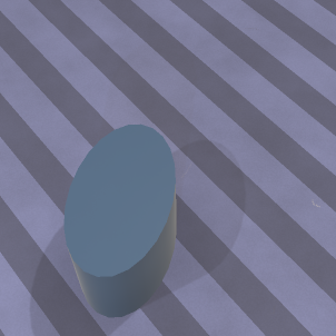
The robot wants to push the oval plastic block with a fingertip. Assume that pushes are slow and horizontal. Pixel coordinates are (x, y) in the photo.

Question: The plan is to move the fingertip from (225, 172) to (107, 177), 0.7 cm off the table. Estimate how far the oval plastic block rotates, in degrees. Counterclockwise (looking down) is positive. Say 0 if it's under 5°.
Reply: 57
